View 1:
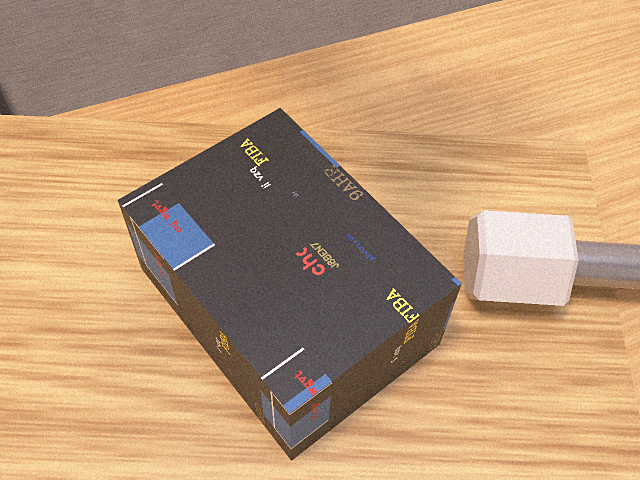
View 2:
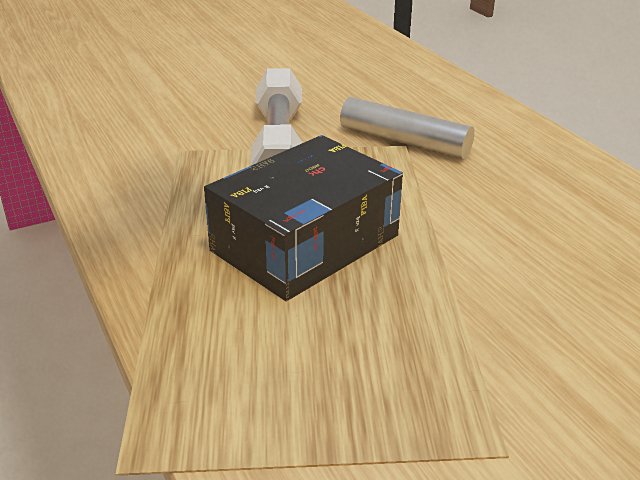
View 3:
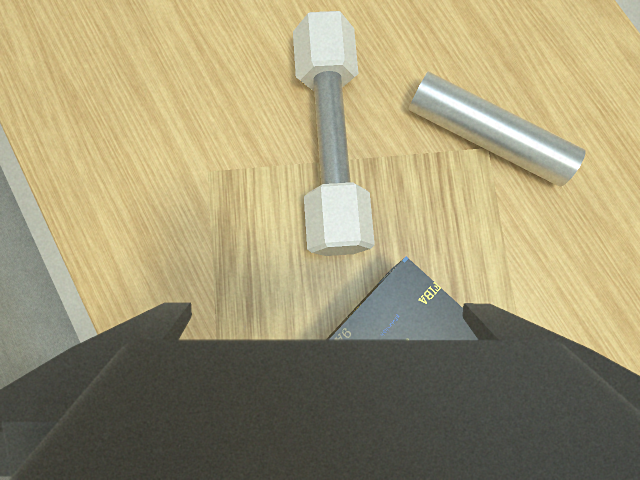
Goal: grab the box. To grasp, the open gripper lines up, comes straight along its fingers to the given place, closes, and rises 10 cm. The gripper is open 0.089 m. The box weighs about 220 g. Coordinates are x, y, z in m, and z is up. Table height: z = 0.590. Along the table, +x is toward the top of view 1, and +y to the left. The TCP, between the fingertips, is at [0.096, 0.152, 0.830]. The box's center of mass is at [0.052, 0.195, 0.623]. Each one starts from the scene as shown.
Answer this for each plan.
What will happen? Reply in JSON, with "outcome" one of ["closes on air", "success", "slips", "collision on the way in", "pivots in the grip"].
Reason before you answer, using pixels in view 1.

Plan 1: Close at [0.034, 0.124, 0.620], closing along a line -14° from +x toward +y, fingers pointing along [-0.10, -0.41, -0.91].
Open fingertips: [412, 393] and [441, 238]
Their height above the table: 0.030 m
Way in: clear.
The fingers overlap it by 0.040 m from their tips.
They meet a corner or a slope.
That's too steep for friction to hold.
Answer: {"outcome": "slips"}

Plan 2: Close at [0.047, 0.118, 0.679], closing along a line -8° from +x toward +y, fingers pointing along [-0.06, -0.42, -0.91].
Open fingertips: [454, 308] and [461, 144]
Their height above the table: 0.089 m
Way in: clear.
Between the pads: nothing. They close 0.055 m to the side of it.
Answer: {"outcome": "closes on air"}
